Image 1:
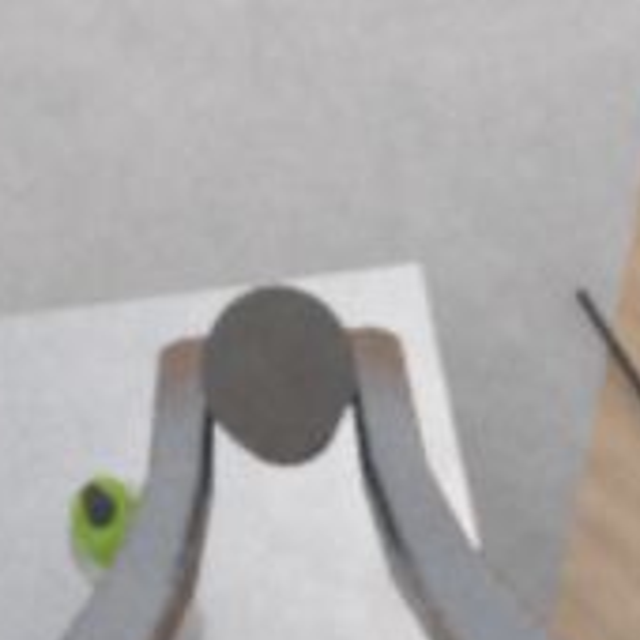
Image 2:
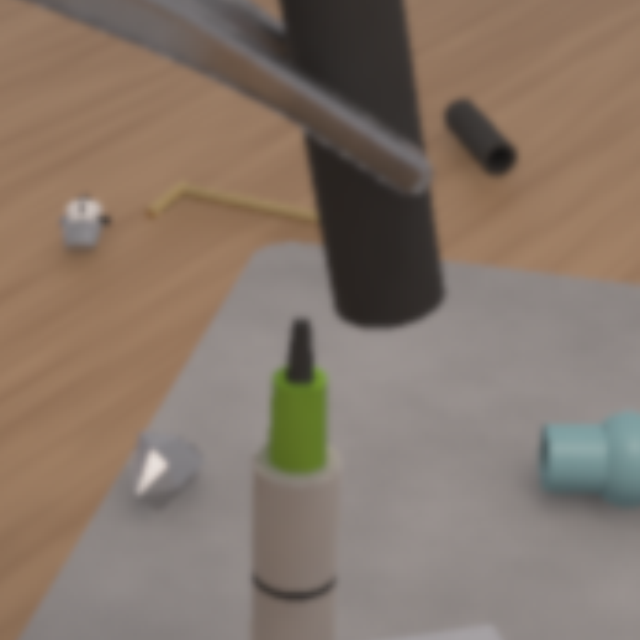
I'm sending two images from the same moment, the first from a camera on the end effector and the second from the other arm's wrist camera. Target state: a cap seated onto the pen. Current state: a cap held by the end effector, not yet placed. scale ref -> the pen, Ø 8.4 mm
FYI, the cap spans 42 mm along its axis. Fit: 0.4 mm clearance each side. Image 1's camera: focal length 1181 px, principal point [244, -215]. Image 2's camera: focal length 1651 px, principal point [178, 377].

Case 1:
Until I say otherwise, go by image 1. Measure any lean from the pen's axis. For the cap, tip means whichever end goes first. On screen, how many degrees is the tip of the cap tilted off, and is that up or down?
11°, up
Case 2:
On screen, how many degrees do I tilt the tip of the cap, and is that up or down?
11°, down
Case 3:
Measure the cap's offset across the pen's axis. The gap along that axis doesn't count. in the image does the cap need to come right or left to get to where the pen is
left
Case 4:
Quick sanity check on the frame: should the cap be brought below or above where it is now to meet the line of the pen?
Below
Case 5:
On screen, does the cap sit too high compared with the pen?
Yes
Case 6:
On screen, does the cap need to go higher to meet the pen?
No
